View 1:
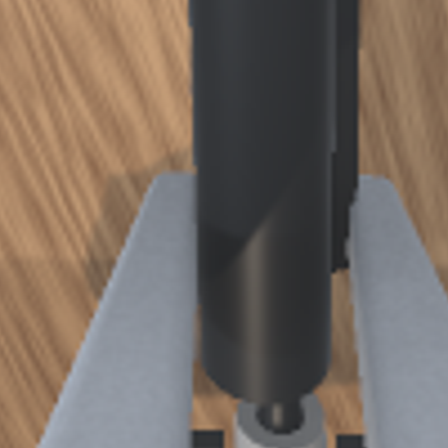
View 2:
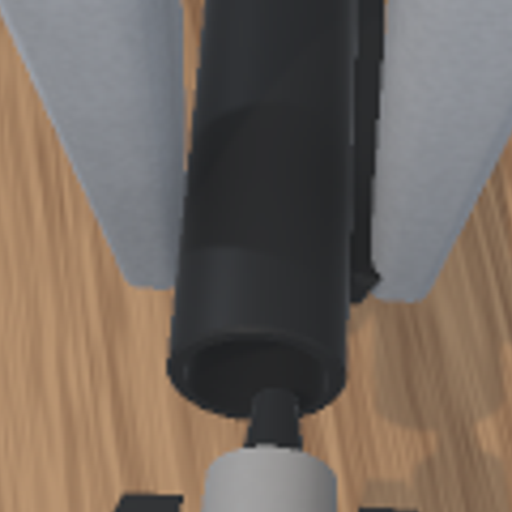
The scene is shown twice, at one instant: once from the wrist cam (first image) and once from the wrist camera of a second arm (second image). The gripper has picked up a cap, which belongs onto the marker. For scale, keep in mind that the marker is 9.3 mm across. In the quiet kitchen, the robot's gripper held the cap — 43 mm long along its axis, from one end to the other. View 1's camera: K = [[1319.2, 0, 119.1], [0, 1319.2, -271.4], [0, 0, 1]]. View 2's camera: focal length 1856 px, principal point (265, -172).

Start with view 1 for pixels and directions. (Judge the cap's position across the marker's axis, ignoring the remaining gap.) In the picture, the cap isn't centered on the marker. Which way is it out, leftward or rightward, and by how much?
Leftward, 1 mm

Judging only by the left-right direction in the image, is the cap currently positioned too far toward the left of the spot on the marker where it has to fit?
Yes
